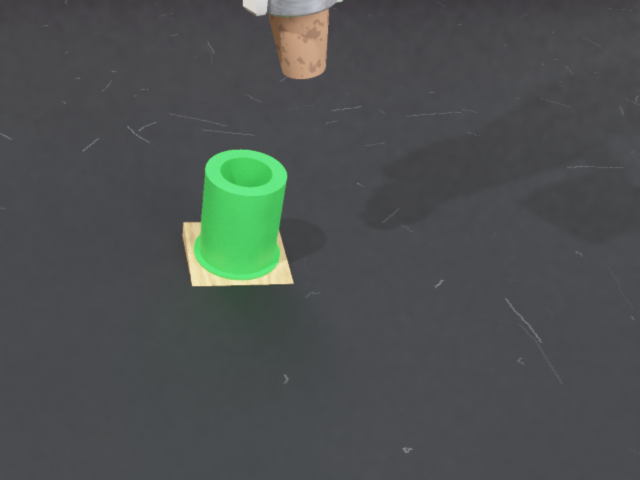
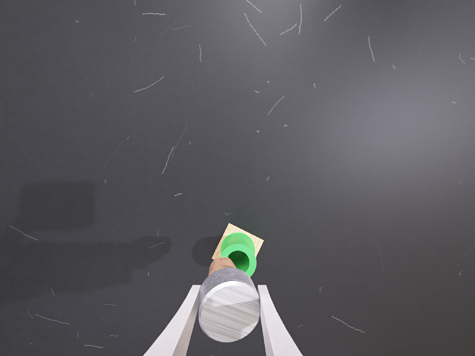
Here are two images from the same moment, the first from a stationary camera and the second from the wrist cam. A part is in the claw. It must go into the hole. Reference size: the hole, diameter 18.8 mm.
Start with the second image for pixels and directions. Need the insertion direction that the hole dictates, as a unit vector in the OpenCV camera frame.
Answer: [0.00, 0.07, 1.00]
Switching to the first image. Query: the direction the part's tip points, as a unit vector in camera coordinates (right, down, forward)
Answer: [0.07, 0.78, 0.62]
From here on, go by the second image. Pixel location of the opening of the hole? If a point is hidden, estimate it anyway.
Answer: [237, 262]
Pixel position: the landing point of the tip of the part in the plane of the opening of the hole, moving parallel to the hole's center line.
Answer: [226, 247]
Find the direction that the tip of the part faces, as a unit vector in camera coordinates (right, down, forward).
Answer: [-0.18, -0.07, 0.98]
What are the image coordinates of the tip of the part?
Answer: [221, 268]
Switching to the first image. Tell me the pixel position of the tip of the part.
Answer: [304, 68]
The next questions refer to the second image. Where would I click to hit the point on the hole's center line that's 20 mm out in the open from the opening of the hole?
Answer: [237, 272]
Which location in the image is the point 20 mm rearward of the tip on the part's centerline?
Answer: [226, 289]
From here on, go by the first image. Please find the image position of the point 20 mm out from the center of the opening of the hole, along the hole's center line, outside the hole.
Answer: [252, 123]
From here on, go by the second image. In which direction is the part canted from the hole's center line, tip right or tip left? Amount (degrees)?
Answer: 11° left
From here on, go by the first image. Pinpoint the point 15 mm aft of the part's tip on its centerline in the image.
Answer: [299, 24]
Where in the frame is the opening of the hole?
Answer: [246, 172]
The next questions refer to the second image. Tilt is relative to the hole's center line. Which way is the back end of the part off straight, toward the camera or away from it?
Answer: Away from the camera, by 7°.
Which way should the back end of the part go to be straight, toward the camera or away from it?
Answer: Toward the camera, by 7°.
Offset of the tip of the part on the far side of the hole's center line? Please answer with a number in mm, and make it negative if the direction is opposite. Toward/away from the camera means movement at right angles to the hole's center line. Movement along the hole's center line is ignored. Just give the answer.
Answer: -10.6
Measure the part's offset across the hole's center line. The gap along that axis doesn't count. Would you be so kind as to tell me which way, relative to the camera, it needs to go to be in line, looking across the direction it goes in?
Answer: Away from the camera
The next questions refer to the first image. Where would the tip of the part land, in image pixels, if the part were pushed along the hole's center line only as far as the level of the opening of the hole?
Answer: [286, 182]
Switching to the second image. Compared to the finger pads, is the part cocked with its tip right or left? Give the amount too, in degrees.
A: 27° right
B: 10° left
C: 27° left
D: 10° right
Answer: B
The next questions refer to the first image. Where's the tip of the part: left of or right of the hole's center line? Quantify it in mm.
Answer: 14.4 mm right
